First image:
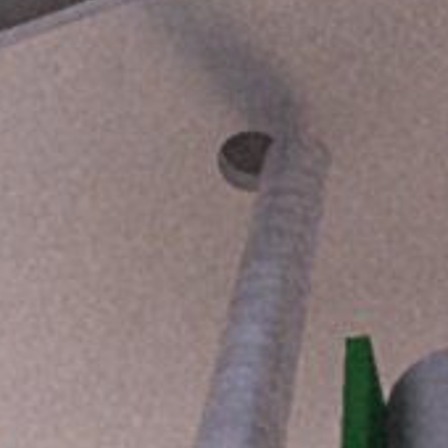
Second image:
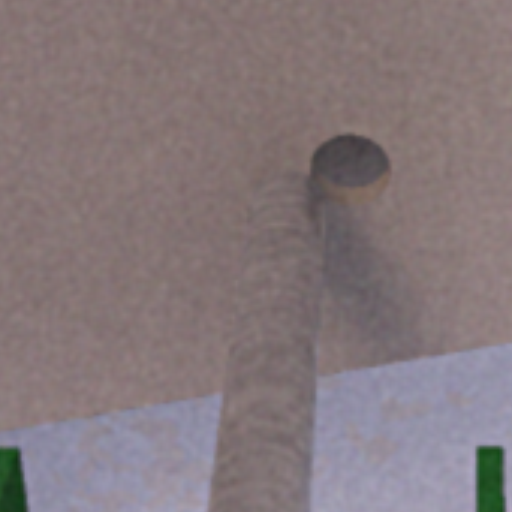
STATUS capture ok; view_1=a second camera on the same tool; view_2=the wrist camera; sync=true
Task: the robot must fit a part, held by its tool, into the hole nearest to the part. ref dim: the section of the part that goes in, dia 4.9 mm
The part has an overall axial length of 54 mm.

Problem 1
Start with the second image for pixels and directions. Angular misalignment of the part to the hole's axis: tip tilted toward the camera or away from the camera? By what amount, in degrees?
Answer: 0 degrees
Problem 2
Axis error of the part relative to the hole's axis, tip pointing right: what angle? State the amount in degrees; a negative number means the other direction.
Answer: -2
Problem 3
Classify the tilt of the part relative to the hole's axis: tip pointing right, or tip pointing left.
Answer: Left
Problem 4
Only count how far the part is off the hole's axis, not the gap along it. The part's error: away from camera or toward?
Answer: Away from the camera.
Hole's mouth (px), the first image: (252, 161)
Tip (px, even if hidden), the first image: (299, 157)
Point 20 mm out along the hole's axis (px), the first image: (220, 329)
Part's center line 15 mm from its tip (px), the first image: (274, 281)
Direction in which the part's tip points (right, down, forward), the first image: [0.05, -0.42, 0.90]
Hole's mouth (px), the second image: (350, 170)
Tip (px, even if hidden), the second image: (287, 197)
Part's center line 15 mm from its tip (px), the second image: (275, 334)
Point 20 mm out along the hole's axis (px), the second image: (330, 354)
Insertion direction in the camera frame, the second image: [-0.02, -0.41, 0.91]
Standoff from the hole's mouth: 0.19 cm
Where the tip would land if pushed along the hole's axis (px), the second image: (290, 182)
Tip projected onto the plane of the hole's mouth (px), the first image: (301, 144)
